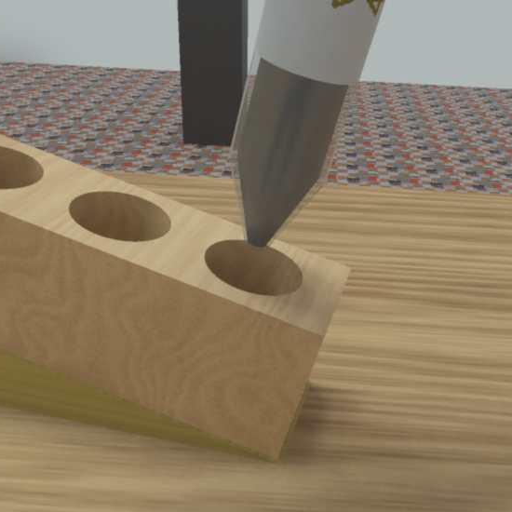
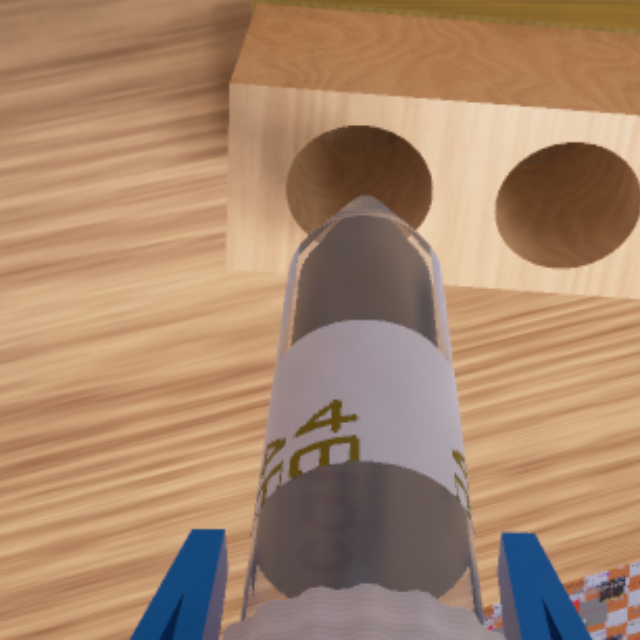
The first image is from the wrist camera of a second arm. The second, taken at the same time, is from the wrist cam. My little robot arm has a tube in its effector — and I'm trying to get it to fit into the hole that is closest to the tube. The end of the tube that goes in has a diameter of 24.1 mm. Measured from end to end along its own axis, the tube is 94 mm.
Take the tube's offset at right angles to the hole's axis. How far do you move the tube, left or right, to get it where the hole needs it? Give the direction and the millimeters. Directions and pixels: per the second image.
1 mm left

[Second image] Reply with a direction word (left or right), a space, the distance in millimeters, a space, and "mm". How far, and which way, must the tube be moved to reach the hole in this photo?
left 1 mm
